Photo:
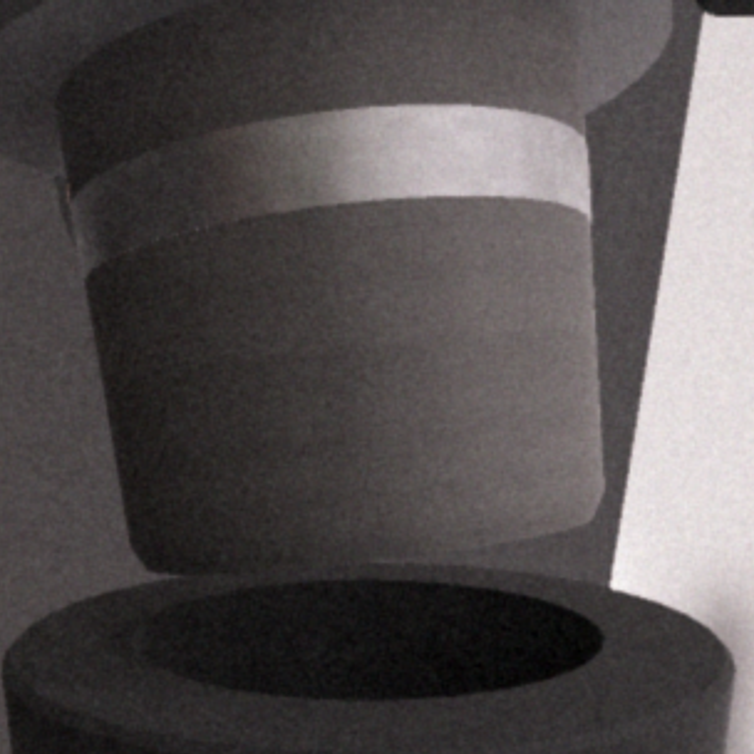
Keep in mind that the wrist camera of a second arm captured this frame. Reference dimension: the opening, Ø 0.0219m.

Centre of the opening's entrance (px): (368,627)
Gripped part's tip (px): (368,539)
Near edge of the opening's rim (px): (368,700)
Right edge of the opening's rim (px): (598,627)
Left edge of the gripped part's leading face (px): (151,564)
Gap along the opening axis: 4.2 mm
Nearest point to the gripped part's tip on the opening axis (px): (368,539)
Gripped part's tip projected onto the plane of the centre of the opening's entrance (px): (367,628)

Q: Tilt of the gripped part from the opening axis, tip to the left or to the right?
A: Right

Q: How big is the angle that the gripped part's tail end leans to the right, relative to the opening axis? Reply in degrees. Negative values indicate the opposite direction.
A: -6.5

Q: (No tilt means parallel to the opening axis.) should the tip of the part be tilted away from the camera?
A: yes

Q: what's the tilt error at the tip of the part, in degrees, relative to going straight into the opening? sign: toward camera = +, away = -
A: +4.9°
